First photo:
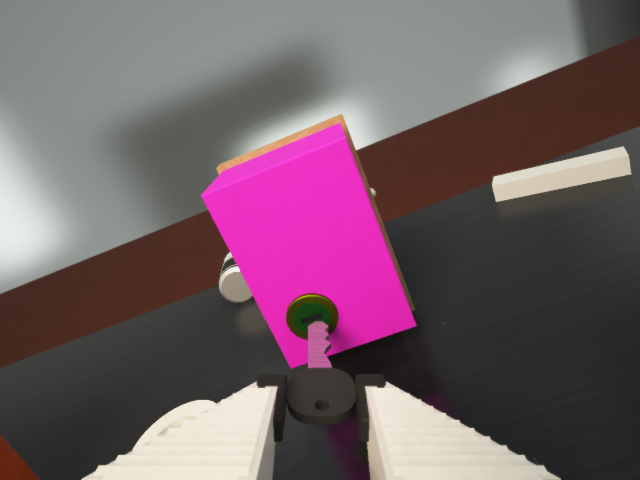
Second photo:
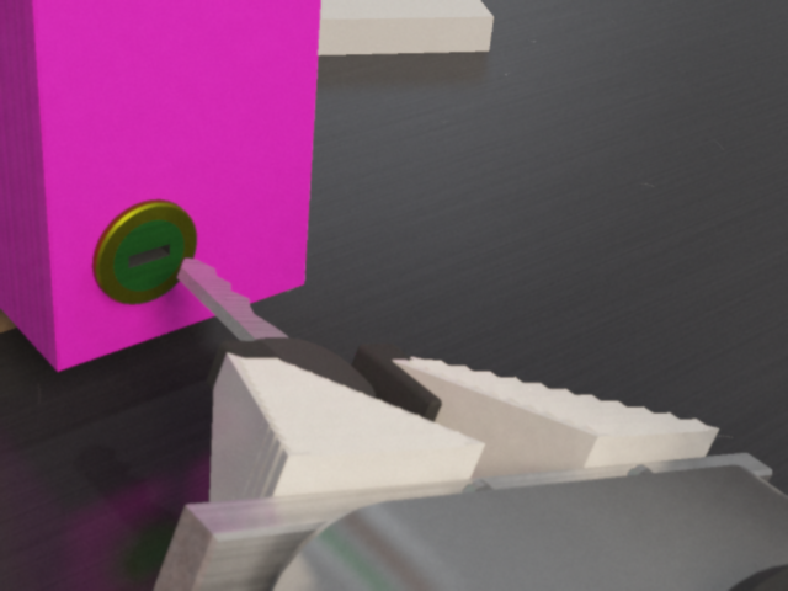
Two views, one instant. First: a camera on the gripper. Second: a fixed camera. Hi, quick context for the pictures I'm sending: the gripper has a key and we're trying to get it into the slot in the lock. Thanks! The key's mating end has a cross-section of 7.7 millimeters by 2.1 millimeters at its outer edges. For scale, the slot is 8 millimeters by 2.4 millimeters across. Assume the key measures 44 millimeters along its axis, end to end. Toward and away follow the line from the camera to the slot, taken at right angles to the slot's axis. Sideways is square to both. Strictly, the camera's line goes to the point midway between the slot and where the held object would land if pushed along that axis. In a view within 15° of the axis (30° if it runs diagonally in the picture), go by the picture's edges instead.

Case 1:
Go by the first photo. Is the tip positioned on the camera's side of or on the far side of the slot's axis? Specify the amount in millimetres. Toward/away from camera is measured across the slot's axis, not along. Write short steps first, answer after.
The first photo: tip at (318, 323), slot at (312, 318)
The second photo: tip at (188, 264), slot at (149, 255)
Let g be the gap along the axis, d the offset away from the first photo's camera, and s the offset to the right in the first photo
s ≈ 2.5 mm
In the first photo it looks 1.7 mm out along the axis: 0.52 g + 0.85 d - 0.01 s = 1.7
In the second photo it looks -3.3 mm across the axis (down is positive): 0.87 d - 0.49 s = -3.3
Solving: g = 7.2 mm, d = -2.4 mm
So: 2.4 mm to the camera's side
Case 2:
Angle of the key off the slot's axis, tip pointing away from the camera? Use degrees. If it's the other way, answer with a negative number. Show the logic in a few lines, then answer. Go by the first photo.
If it were straight, the key would be seen about 32° from end-on
It's seen about 35° from end-on
Its tail end leans 35 - 32 = 3° away from the camera, so its tip points towards the camera
So: -3
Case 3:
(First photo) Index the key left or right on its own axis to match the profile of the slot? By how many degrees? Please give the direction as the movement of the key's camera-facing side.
22° left
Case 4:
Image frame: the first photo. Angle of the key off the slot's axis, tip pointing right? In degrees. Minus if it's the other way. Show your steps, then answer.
Tip at (318, 323)
30 mm back along its center line: (320, 382)
If it were straight, that would be at (319, 379)
The difference has a component of 1.9 px right
At about 3.42 px/mm, that's 1.9 / 3.42 = 0.6 mm
Its tail end leans asin(0.6 / 30) = 1° that way, so its tip points left
So: -1
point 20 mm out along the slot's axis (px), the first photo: (311, 350)
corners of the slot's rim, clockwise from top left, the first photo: (300, 319), (320, 312), (323, 317), (303, 324)
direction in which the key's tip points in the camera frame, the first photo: [-0.03, -0.41, 0.91]
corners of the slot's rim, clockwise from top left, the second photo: (128, 256), (169, 243), (169, 255), (128, 268)
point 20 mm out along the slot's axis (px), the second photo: (212, 313)
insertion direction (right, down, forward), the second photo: [-0.63, -0.48, 0.62]
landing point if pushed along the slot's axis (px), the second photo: (165, 244)
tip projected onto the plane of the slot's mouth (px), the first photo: (318, 313)
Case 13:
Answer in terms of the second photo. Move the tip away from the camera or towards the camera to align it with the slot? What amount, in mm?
1.0 mm towards
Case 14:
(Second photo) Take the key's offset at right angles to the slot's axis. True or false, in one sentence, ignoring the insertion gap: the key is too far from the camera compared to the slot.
True, it is too far from the camera.
